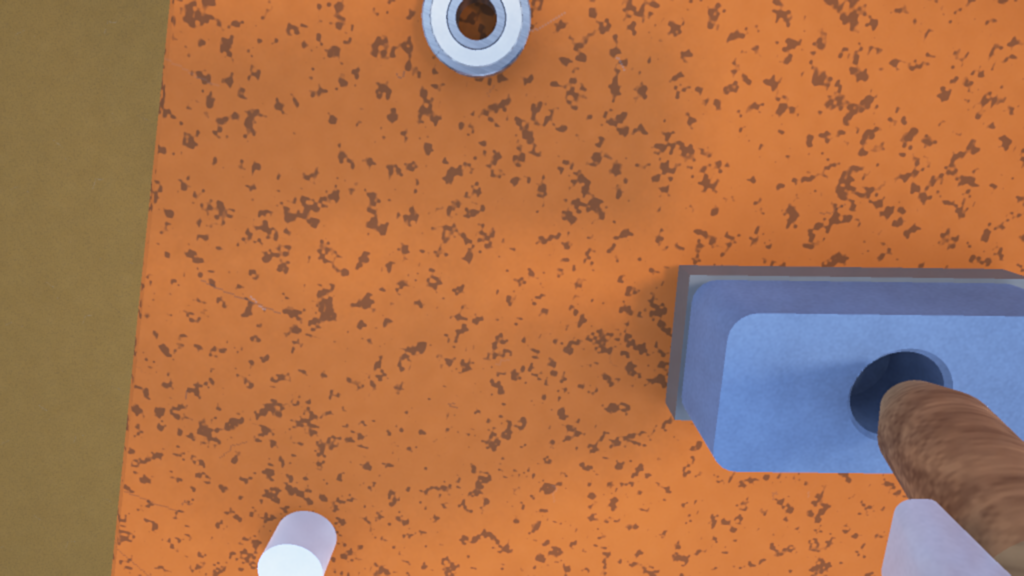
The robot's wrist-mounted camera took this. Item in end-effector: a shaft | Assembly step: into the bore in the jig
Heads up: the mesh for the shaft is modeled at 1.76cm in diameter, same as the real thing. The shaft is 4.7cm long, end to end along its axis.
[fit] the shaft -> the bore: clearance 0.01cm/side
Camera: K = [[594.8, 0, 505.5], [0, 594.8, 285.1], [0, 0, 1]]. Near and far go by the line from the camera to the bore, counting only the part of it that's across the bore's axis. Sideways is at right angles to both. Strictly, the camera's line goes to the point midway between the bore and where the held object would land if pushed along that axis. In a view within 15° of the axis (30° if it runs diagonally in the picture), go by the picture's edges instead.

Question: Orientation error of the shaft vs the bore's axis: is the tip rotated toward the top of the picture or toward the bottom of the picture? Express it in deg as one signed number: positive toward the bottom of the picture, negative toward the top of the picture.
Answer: -9
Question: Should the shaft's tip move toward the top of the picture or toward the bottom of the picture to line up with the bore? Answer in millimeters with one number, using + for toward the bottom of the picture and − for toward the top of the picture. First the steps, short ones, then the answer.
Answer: Tip at (913, 407), bore at (900, 396)
Gap along the axis ≈ 3.9 mm
Pushed straight in, it lands at (899, 397)
Its miss has a component of 0.4 px toward the bottom of the picture
Scale that way ≈ 5.46 px/mm
Offset = 0.4 / 5.46 = 0.1 mm
So: -0.1
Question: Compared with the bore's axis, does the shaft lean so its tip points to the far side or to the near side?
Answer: far side
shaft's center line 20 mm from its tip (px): (961, 468)
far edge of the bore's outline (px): (932, 420)
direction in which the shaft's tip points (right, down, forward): [0.26, -0.28, 0.92]
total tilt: 15°
